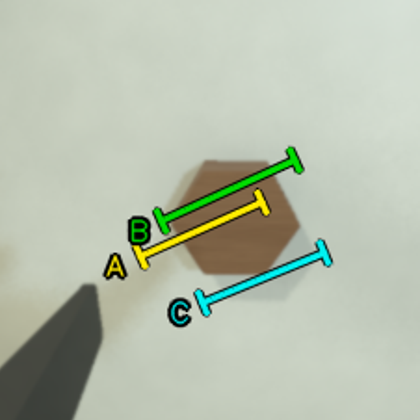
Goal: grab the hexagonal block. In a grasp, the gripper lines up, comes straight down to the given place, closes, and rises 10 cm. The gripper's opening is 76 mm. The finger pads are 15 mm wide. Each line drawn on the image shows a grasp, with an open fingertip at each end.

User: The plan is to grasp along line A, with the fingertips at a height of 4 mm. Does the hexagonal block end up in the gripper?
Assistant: No.
